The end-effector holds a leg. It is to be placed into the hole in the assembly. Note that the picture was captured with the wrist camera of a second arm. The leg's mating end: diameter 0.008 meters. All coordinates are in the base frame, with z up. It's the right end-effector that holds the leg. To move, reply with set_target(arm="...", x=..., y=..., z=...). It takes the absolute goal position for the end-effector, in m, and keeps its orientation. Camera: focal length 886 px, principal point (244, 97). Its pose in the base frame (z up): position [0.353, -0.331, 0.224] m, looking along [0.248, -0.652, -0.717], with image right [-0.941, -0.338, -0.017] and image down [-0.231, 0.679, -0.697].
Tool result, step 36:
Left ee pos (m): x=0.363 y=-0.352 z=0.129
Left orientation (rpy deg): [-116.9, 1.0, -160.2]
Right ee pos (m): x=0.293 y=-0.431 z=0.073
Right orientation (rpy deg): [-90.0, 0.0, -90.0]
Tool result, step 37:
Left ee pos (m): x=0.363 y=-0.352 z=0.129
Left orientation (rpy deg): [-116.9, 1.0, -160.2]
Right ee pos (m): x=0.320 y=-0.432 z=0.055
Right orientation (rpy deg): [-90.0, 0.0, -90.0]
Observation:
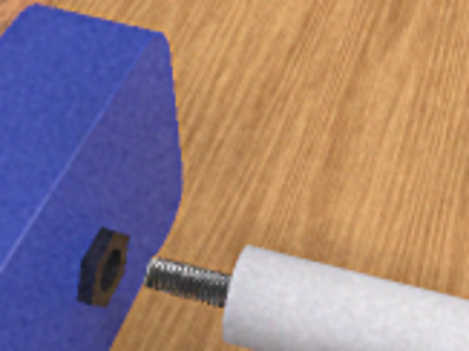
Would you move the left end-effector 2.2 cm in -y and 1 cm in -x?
set_target(arm="left", x=0.353, y=-0.374, z=0.129)

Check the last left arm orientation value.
[-116.9, 1.0, -160.2]
